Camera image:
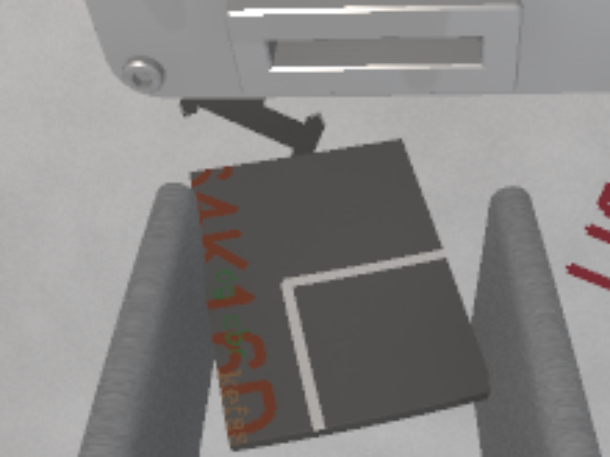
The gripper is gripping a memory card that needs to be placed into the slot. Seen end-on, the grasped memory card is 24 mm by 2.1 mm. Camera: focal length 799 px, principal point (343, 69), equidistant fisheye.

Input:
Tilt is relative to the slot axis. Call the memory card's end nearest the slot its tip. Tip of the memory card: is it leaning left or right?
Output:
Left.
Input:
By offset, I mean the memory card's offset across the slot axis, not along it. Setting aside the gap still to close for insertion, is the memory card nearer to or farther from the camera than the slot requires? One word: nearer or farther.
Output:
farther
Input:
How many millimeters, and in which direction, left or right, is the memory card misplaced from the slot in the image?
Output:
8 mm, left
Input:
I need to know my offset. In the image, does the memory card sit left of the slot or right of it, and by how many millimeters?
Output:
Left of it, 8 mm
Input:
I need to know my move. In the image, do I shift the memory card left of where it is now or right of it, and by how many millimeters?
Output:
Right of it, 8 mm
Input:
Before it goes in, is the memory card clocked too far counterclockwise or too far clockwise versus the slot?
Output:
clockwise
